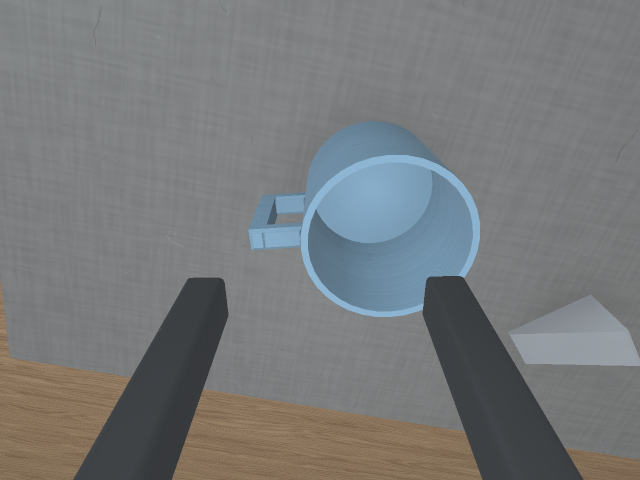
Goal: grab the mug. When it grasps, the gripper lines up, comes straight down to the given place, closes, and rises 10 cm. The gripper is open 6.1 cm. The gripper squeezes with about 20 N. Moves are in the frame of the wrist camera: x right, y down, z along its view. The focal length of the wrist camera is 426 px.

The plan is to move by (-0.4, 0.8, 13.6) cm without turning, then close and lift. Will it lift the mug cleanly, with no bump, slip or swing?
No.

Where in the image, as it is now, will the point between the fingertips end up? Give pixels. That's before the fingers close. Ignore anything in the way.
(315, 280)

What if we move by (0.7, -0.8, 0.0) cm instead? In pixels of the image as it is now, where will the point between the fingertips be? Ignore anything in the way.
(348, 270)
